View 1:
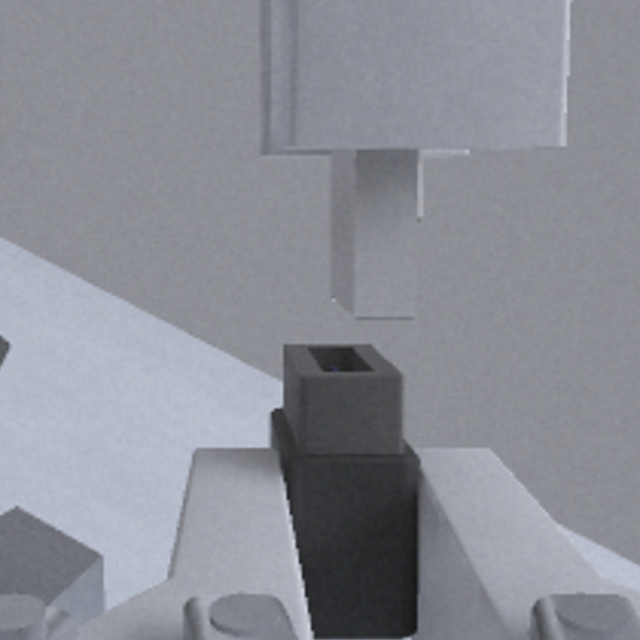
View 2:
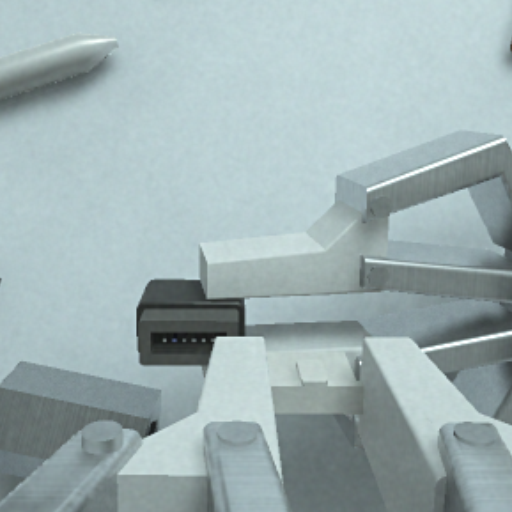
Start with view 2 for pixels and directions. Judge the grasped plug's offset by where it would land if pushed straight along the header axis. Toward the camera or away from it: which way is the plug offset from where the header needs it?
Away

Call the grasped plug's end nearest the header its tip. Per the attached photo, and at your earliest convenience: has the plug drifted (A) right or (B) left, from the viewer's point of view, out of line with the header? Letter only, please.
A
